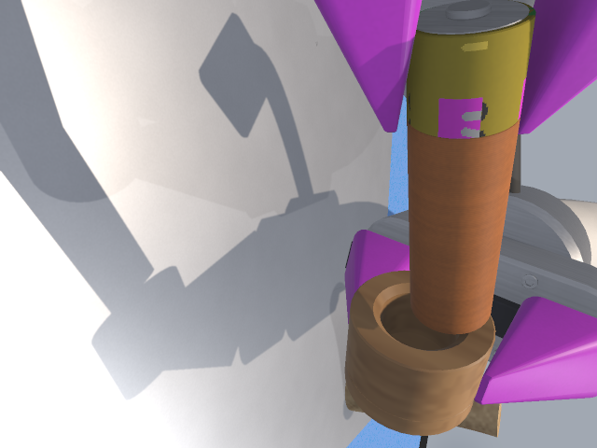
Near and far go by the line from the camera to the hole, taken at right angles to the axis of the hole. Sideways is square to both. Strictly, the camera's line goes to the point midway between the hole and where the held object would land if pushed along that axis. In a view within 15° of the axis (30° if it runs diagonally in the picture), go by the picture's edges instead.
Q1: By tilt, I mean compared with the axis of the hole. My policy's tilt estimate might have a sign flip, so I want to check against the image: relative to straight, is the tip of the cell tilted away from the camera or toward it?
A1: The tip is tilted away from the camera.

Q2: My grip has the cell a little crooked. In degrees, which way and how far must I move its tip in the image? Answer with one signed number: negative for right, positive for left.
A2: 7°

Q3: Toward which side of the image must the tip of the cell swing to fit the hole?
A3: Left

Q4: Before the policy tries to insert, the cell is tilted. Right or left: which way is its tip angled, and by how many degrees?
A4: Right, 7 degrees

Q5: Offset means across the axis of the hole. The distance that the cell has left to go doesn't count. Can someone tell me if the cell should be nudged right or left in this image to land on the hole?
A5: It should be nudged left.

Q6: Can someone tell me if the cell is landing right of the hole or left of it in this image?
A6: It's landing right of it.
